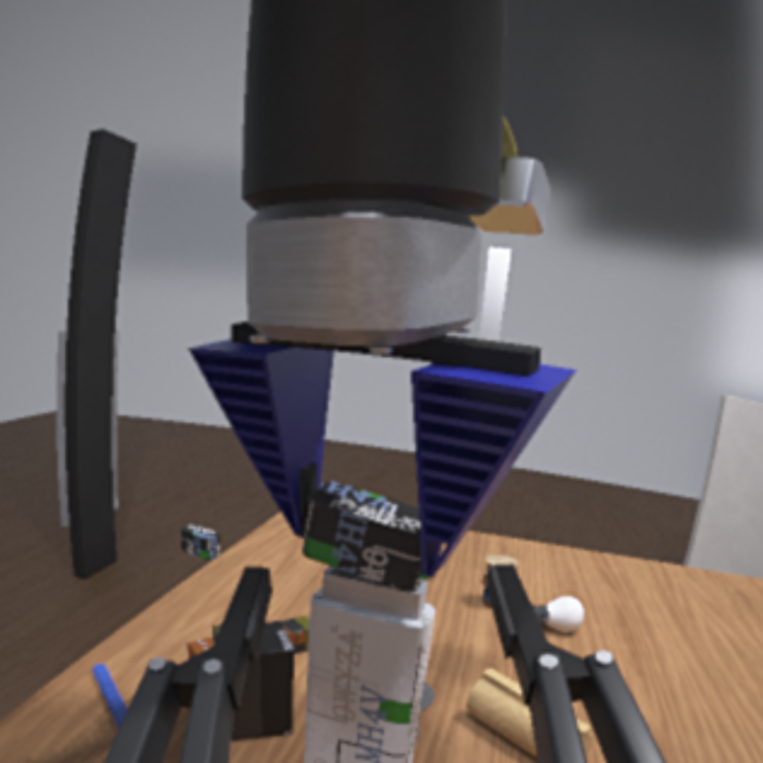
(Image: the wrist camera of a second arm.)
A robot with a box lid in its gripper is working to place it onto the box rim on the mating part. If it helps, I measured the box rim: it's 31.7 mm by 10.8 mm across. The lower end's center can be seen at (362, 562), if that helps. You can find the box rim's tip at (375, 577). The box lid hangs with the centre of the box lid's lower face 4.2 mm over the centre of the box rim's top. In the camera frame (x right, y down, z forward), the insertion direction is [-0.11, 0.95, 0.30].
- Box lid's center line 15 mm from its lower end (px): (372, 520)
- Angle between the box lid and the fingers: 12°
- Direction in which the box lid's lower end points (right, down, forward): [-0.24, 0.86, 0.44]
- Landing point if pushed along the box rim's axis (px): (361, 574)

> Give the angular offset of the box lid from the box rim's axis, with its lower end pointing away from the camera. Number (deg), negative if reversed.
10

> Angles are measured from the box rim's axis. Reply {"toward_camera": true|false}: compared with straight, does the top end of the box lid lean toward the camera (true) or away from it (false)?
{"toward_camera": true}

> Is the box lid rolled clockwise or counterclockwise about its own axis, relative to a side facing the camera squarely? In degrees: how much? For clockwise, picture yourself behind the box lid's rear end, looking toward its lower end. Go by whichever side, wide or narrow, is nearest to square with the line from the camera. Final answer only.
Clockwise, 8°

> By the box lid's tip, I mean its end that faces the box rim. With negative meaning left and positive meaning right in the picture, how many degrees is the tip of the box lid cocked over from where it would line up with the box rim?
-7°

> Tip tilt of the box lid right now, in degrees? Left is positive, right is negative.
+7°

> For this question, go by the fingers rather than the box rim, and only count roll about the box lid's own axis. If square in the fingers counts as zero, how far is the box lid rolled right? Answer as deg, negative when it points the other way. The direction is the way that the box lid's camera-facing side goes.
17

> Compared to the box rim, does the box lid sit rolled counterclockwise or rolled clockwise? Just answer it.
Counterclockwise

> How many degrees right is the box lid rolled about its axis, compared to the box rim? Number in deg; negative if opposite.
6
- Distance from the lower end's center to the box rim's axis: 4.7 mm
